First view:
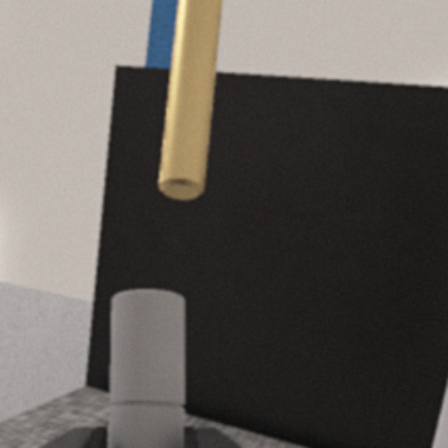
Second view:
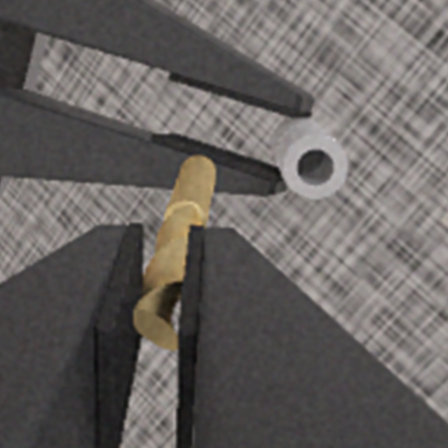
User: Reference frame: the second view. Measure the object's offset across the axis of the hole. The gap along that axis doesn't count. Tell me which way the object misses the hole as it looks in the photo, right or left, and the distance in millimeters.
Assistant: Left, 25 millimeters

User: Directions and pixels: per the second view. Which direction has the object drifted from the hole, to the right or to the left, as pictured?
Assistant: It has drifted to the left.

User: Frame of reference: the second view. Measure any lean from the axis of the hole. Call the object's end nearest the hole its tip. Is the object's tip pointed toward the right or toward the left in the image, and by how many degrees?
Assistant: Toward the right, 2°

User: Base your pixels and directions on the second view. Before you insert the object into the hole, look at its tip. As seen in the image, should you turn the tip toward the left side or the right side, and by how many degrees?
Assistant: The left side, 2 degrees

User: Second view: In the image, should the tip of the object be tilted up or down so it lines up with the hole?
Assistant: down
